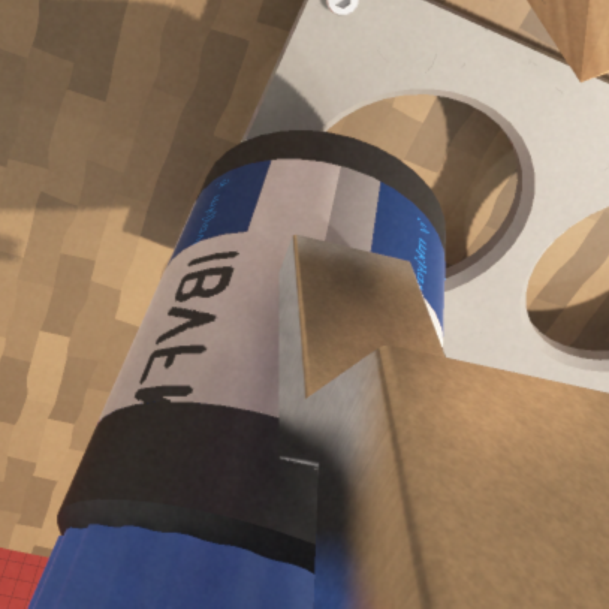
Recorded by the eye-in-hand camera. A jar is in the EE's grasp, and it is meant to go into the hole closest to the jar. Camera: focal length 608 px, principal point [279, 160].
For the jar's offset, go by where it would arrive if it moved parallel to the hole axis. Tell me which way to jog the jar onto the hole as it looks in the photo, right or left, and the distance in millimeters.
Right, 18 millimeters
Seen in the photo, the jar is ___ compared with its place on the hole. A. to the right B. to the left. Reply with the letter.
B
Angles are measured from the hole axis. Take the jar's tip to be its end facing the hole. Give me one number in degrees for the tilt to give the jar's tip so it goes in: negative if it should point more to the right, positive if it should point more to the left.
+16°
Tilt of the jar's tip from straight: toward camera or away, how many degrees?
Toward, 11°
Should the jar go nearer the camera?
No
